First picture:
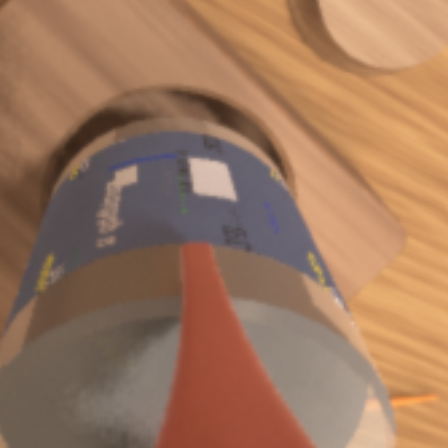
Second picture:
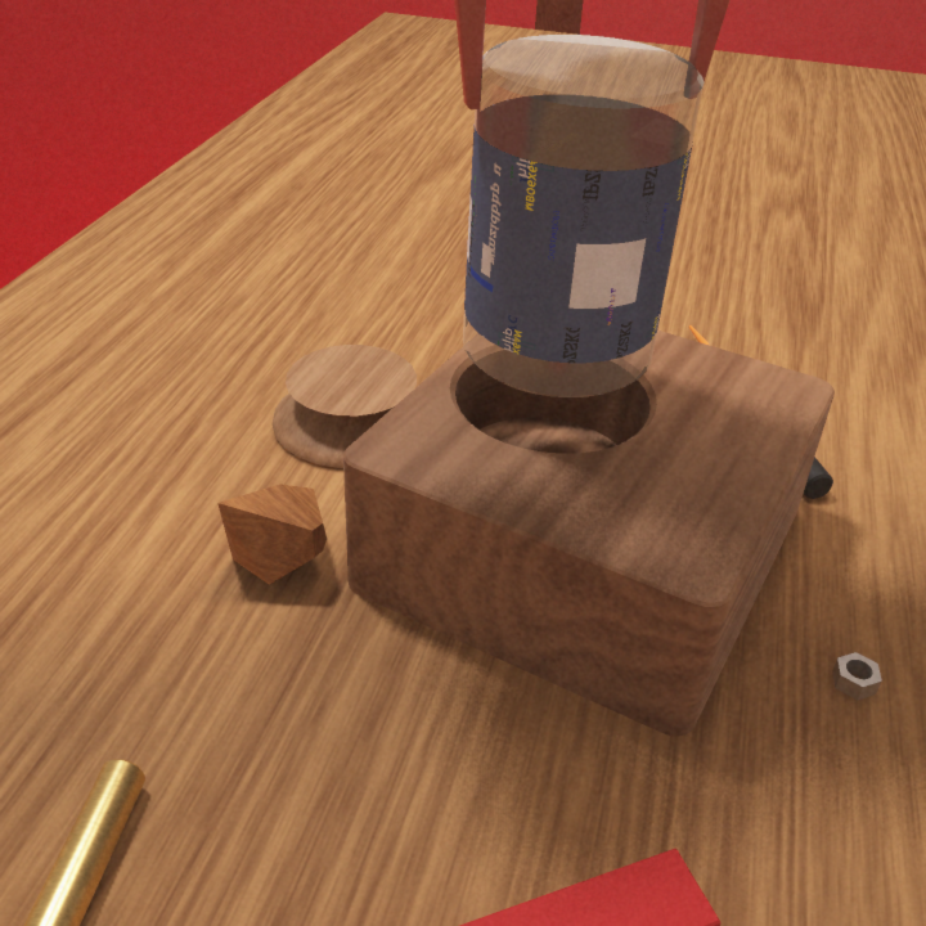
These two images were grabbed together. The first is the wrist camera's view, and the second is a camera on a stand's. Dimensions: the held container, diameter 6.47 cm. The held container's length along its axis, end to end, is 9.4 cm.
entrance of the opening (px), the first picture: x=169, y=208
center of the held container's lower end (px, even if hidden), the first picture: x=170, y=232
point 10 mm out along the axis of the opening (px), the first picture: x=170, y=222
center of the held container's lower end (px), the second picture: x=556, y=348
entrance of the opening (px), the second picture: x=552, y=391
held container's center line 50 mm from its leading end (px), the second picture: x=573, y=210
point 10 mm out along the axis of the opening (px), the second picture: x=555, y=367
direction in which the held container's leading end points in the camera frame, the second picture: [-0.05, 0.79, 0.61]
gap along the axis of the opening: 1.77 cm
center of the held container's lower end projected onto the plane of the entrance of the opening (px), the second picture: x=552, y=391
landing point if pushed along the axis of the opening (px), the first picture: x=169, y=207
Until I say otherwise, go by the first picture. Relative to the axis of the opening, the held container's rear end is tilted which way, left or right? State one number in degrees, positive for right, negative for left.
0.0
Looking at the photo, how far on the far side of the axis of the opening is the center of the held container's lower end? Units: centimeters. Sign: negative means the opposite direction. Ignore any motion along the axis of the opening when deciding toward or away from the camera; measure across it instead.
-0.03
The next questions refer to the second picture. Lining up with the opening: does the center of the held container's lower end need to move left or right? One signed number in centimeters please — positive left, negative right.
-0.03
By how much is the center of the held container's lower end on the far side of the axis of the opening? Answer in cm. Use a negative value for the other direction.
-0.01
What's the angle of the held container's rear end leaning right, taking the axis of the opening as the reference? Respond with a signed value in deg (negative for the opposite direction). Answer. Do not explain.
0.4
